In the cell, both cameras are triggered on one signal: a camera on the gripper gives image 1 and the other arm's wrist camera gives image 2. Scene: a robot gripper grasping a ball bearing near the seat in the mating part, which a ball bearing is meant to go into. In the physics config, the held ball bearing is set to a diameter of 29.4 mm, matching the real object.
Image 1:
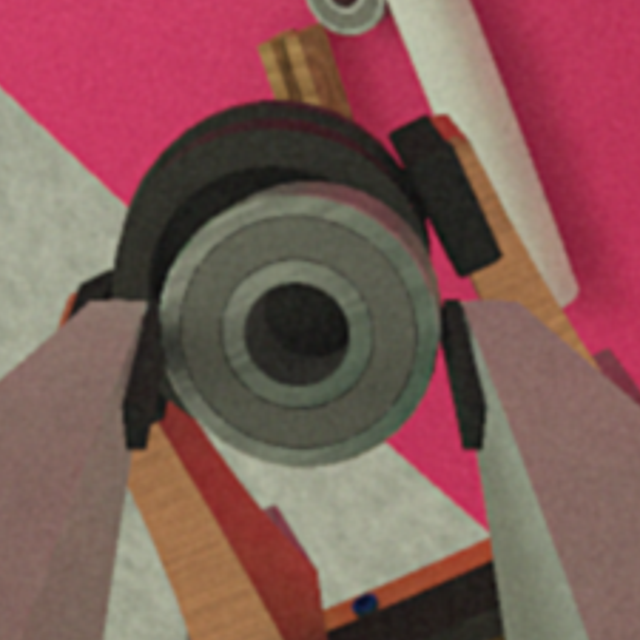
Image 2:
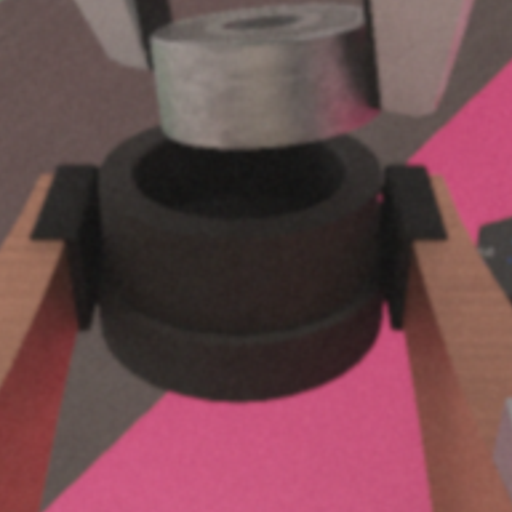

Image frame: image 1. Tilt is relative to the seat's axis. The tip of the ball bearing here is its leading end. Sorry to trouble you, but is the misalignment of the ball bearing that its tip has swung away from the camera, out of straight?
Yes
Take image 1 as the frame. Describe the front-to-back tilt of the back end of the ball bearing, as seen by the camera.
Leaning toward the camera
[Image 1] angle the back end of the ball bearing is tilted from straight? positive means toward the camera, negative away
+4°
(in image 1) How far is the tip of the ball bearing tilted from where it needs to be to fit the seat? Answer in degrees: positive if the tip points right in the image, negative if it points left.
+8°
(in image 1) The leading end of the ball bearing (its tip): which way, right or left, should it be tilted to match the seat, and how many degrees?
Left, 8°
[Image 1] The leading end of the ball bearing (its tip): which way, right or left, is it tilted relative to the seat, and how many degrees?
Right, 8°
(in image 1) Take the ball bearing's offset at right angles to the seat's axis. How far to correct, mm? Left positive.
4.9 mm
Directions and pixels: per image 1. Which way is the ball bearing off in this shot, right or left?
It's off to the right.
